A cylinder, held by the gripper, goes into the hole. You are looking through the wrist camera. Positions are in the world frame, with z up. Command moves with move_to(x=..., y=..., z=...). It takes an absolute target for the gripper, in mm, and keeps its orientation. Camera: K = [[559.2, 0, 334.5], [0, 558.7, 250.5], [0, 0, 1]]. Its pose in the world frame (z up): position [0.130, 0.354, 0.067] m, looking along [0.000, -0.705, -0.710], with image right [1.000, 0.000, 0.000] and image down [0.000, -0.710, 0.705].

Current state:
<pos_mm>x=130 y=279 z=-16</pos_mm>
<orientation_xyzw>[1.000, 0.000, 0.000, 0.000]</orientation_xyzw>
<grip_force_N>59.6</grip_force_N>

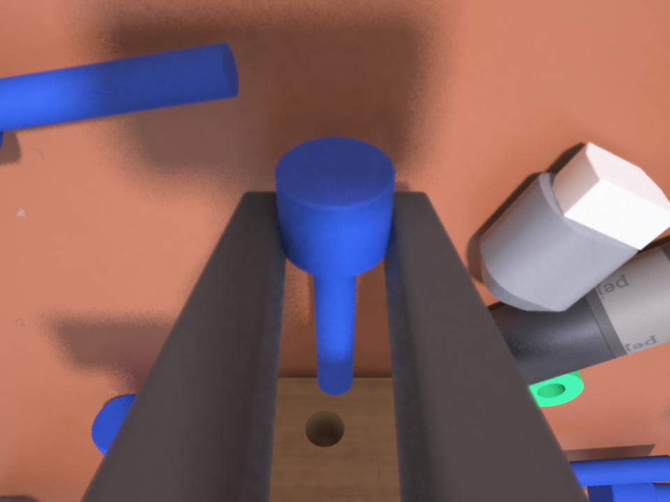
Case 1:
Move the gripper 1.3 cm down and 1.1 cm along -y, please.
move_to(x=130, y=268, z=-29)

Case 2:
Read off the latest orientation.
[1.000, 0.000, 0.000, 0.000]

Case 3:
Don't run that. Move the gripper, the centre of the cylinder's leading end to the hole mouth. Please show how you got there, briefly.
Now at x=130 y=279 z=-16
Move by x=-3 y=-29 z=-2
x: 130 - 3 = 127
y: 279 - 29 = 250
z: -16 - 2 = -18
Answer: move_to(x=127, y=250, z=-18)
